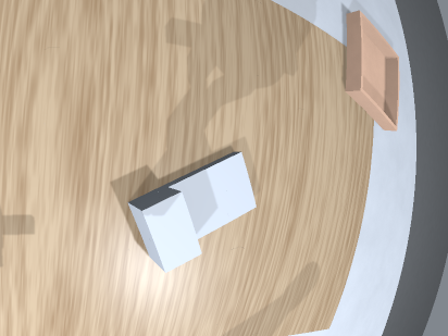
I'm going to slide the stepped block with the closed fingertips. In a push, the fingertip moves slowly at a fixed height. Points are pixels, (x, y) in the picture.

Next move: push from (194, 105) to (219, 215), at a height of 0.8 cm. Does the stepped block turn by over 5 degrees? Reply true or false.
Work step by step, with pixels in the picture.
In the picture, it goes mostly down.
The center of mass is at (186, 213).
The push's line passes right of the center of mass.
Pushing down, right of the center of mass, turns it clockwise.
Answer: true
